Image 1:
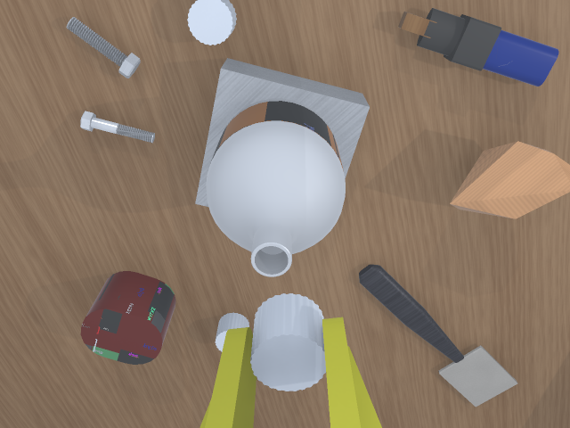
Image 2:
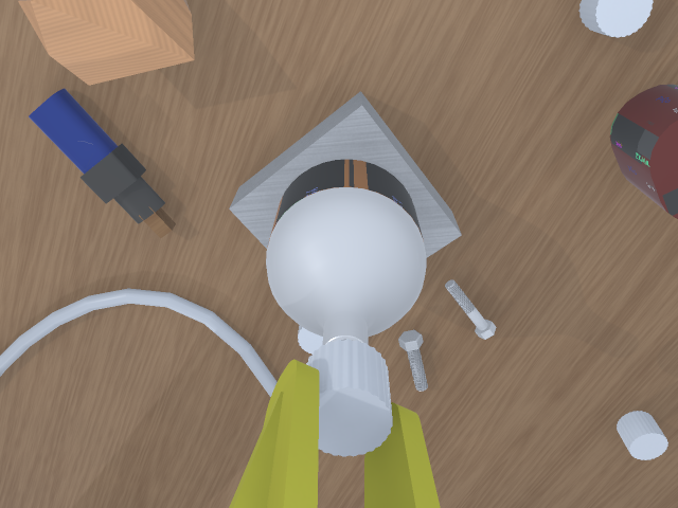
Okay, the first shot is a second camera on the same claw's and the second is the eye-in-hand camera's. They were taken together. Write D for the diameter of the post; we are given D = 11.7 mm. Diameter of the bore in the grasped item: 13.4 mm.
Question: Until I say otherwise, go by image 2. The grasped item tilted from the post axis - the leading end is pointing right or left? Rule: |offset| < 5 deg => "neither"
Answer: neither
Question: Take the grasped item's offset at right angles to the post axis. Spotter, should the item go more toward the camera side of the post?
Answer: No
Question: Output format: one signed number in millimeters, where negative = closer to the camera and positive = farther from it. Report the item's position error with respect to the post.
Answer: -8.7
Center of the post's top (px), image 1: (271, 260)
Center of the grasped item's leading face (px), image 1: (289, 321)
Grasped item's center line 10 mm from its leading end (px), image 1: (289, 348)
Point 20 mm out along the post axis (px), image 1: (268, 305)
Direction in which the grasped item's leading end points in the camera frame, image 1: [0.01, -0.47, 0.88]
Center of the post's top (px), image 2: (345, 355)
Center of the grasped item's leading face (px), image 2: (346, 373)
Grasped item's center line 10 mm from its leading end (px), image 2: (346, 405)
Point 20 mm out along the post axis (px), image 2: (345, 411)
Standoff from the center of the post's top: 17.5 mm
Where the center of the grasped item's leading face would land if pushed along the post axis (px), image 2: (346, 326)
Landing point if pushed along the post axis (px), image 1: (289, 281)
